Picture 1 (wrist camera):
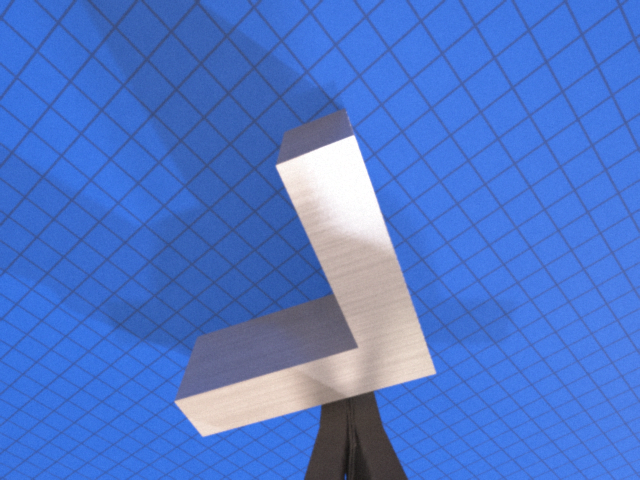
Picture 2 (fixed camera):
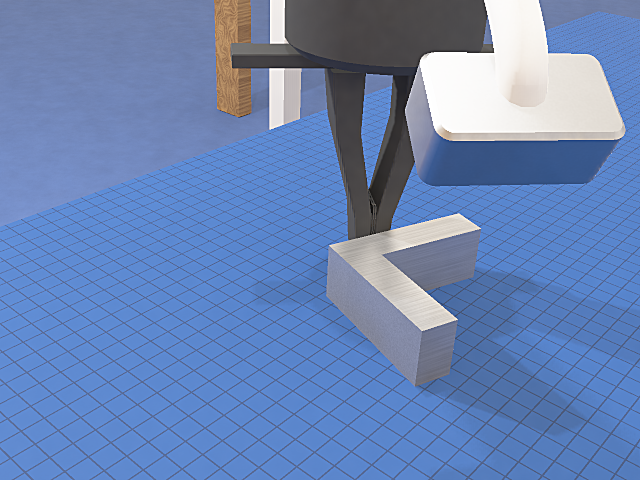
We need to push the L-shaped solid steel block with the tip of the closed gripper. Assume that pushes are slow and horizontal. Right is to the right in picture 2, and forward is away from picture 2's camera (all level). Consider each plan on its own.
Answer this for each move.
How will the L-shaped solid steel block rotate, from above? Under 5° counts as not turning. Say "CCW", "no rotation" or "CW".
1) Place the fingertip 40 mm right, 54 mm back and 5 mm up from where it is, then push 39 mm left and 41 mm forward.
CCW
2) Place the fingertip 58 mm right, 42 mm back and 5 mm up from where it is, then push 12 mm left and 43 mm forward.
CCW
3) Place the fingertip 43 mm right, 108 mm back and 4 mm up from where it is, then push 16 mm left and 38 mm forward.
no rotation
